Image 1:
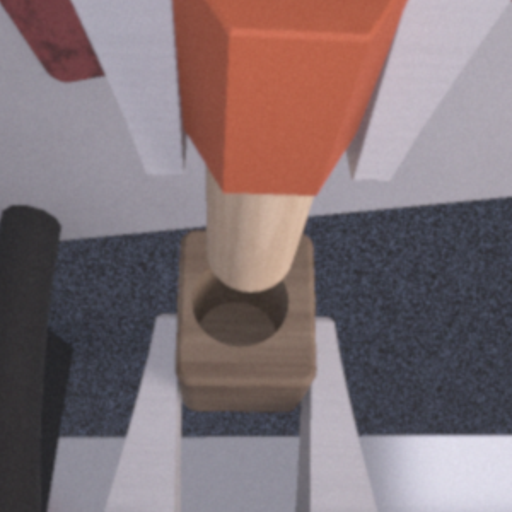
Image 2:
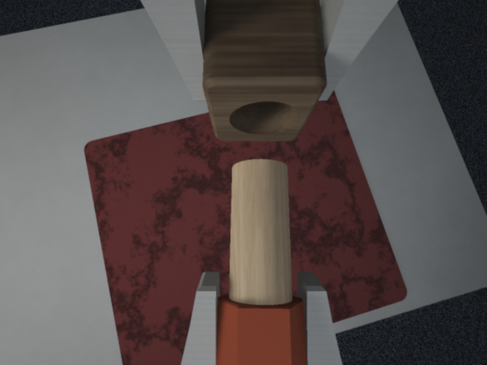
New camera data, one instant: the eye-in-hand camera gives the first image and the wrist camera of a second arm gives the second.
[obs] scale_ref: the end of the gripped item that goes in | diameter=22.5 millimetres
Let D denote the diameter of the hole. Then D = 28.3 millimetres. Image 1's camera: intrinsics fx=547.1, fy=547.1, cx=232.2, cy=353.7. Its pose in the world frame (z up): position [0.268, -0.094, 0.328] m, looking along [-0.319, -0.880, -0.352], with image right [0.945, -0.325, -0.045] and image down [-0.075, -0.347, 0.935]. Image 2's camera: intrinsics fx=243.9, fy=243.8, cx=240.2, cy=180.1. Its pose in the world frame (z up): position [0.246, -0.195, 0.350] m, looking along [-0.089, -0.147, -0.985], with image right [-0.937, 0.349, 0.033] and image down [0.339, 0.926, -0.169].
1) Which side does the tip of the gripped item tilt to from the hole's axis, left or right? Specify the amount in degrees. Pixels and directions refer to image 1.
left, 1 degree
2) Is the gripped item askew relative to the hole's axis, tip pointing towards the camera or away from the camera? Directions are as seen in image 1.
away
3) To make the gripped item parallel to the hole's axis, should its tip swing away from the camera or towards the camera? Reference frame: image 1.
towards
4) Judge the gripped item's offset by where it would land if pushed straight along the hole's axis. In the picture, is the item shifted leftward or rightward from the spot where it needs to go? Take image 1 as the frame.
It's shifted rightward.
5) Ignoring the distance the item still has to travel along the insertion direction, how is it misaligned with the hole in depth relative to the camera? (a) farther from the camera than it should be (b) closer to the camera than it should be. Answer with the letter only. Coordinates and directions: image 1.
a
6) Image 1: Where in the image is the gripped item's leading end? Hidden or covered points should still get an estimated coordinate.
[249, 251]
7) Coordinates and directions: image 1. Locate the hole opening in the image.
[240, 300]
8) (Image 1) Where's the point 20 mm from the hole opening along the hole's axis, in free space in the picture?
[243, 269]
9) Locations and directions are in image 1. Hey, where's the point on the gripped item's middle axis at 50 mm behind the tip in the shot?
[270, 122]
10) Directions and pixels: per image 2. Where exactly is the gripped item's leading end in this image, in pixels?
[259, 168]
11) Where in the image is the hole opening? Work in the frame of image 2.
[264, 120]
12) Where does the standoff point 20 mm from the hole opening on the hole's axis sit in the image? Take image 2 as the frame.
[265, 168]
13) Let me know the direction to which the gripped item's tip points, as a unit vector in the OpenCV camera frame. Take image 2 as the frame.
[0.02, -0.97, 0.26]
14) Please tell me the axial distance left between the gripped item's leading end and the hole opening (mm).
18 mm
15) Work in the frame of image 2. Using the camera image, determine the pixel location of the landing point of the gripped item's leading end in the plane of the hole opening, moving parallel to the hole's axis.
[258, 126]
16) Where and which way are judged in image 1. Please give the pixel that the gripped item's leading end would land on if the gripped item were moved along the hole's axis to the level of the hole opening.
[246, 281]
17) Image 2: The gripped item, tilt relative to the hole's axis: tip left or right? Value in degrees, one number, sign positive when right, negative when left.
1
